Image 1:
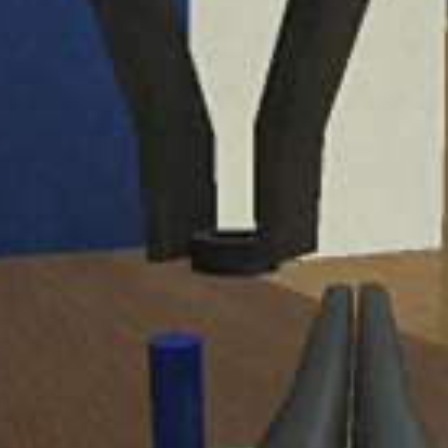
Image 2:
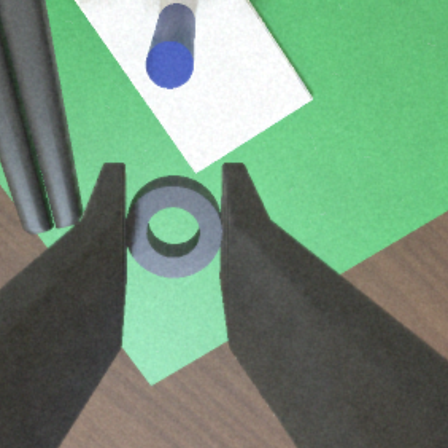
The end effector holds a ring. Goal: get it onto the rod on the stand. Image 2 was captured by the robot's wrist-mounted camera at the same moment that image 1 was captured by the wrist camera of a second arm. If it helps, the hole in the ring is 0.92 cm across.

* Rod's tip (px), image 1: (175, 340)
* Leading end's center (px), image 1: (235, 268)
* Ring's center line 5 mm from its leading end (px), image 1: (235, 242)
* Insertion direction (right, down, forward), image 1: [-0.01, 0.99, 0.15]
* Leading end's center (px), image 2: (174, 219)
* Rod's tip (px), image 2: (169, 65)
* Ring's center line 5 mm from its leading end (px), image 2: (173, 230)
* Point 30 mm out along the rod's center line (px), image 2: (162, 106)
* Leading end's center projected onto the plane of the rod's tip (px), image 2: (175, 206)
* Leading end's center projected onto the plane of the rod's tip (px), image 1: (235, 305)

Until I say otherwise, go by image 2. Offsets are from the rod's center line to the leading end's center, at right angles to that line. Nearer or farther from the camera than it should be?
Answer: farther

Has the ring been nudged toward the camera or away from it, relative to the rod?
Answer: Away from it

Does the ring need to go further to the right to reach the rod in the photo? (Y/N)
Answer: N

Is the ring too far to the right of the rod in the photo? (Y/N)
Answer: Y
